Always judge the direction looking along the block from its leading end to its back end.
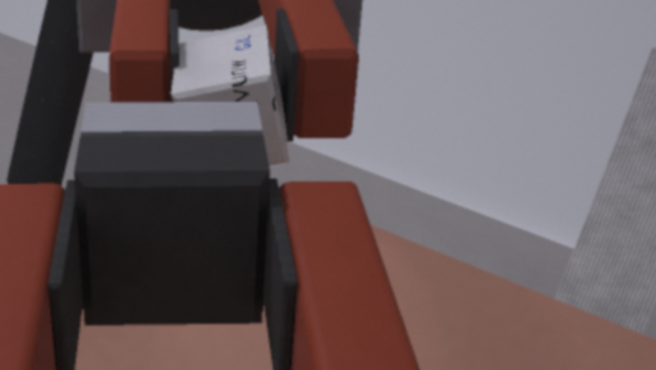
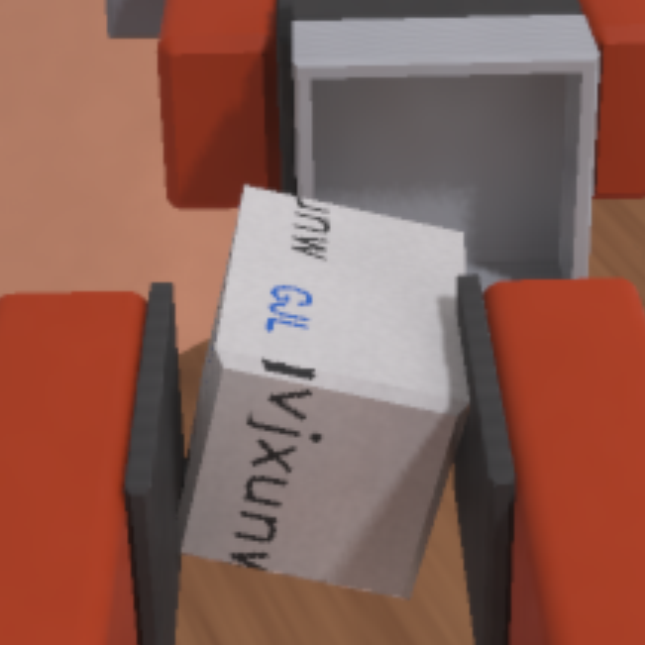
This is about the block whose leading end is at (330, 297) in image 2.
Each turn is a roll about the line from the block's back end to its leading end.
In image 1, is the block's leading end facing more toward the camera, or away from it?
toward
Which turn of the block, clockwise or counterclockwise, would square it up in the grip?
clockwise
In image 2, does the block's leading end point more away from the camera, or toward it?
away
